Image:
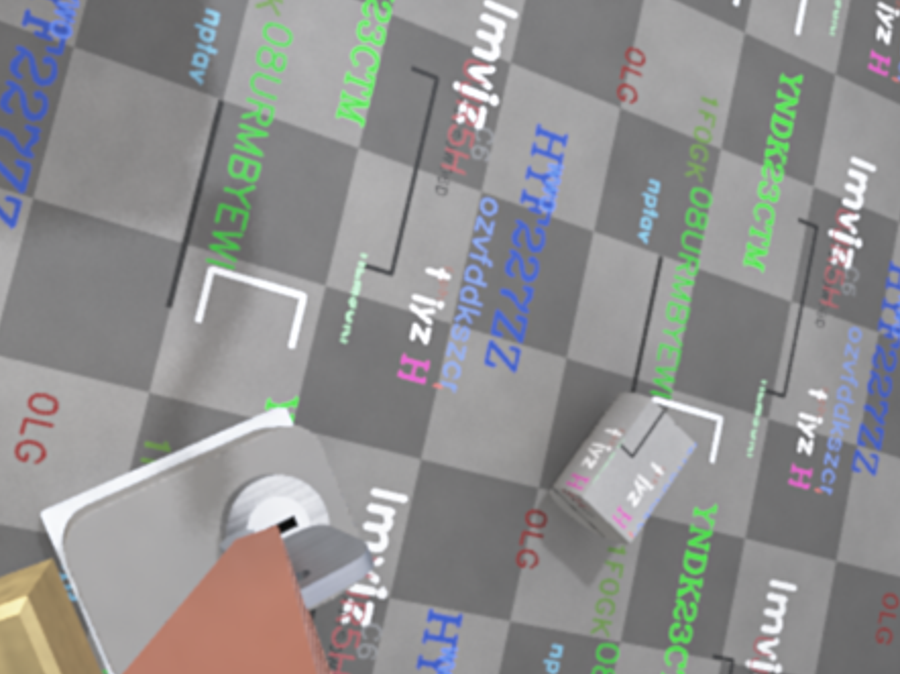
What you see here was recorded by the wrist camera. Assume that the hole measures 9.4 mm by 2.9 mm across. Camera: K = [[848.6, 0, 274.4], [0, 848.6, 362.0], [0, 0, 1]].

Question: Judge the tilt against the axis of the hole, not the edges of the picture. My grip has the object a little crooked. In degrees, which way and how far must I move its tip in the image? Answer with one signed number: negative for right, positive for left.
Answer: -5°
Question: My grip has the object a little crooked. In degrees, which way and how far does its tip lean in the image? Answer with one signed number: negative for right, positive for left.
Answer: 5°
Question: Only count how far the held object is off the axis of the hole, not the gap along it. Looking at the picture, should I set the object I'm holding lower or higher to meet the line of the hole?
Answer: higher
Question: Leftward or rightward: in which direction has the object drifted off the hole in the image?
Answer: Leftward
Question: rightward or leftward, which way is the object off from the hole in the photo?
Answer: leftward
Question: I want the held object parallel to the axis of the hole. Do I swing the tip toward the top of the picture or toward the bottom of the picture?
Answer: Down
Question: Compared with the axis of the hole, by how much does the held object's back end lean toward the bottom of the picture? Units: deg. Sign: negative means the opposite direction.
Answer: 5
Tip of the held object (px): (234, 539)
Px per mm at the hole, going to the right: 4.2
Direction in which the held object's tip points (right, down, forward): [-0.35, 0.00, 0.94]
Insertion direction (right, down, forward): [-0.26, 0.09, 0.96]
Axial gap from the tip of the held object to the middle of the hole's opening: 3 mm
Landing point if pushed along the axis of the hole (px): (231, 537)
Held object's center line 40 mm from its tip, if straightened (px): (282, 563)
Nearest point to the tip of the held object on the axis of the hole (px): (283, 530)
